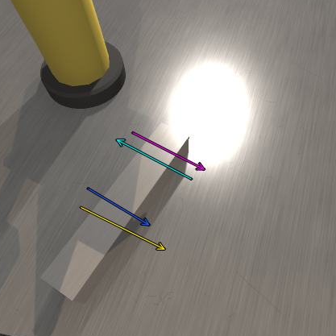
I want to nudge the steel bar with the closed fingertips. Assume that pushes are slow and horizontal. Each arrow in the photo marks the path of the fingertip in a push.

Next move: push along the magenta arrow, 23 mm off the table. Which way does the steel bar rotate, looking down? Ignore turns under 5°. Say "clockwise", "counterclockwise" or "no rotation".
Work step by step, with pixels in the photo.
The push goes from (132, 132) to (203, 169).
In the photo, it goes mostly right.
The center of mass is at (126, 204). Projected to the push's height, it's at (124, 200).
The push's line passes above the center of mass.
Pushing right, above the center of mass, turns it clockwise.
Answer: clockwise
